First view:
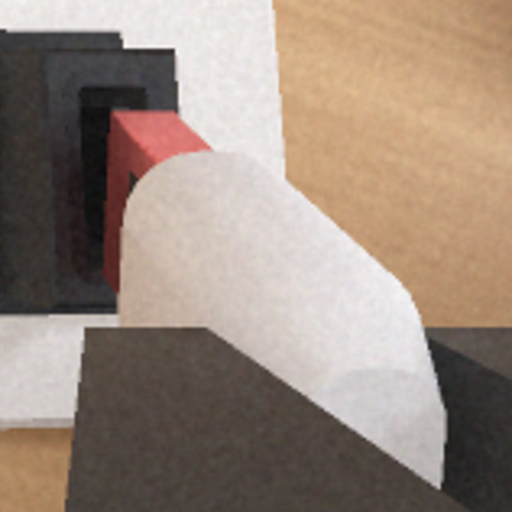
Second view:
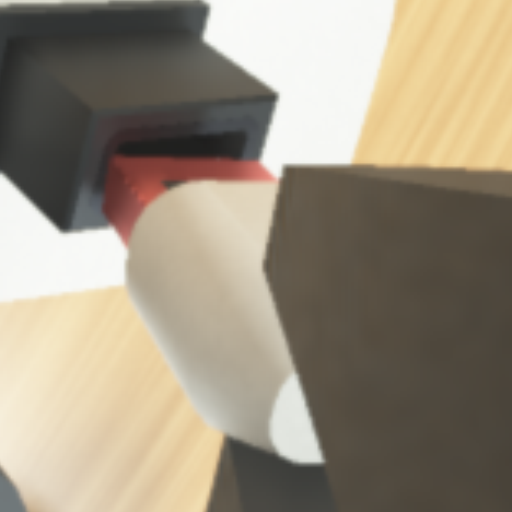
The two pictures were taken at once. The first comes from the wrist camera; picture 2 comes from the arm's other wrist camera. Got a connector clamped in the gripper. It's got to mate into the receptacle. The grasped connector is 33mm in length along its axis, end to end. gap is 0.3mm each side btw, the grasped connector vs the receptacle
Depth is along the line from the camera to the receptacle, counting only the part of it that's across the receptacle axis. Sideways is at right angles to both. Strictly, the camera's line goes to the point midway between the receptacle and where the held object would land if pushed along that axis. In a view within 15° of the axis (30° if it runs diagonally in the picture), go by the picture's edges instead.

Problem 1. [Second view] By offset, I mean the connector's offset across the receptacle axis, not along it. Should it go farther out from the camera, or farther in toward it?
Farther out from the camera, 0.7 mm.

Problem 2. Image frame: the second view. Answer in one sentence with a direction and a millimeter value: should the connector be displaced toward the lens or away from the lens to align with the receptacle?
It should be displaced 0.7 mm away from the lens.

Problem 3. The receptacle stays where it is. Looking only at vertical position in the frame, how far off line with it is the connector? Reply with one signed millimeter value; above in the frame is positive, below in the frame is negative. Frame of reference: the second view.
-0.9 mm

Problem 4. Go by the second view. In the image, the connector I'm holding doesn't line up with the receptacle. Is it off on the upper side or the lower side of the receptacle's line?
lower

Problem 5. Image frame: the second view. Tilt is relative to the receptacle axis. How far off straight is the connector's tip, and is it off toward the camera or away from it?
20°, away from the camera

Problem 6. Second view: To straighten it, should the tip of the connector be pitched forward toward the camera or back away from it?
The tip should be pitched forward toward the camera.
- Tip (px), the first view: (137, 194)
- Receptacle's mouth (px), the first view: (116, 176)
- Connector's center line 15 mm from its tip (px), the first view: (221, 292)
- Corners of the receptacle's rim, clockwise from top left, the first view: (77, 85), (145, 85), (156, 269), (87, 270)
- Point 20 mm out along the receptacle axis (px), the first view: (271, 189)
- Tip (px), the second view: (182, 186)
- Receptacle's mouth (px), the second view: (177, 165)
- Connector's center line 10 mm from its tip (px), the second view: (225, 239)
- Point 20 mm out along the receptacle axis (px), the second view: (344, 305)
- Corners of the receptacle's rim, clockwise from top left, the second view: (117, 142), (249, 128), (232, 187), (101, 203)
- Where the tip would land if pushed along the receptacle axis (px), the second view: (164, 171)
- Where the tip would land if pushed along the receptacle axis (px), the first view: (123, 192)
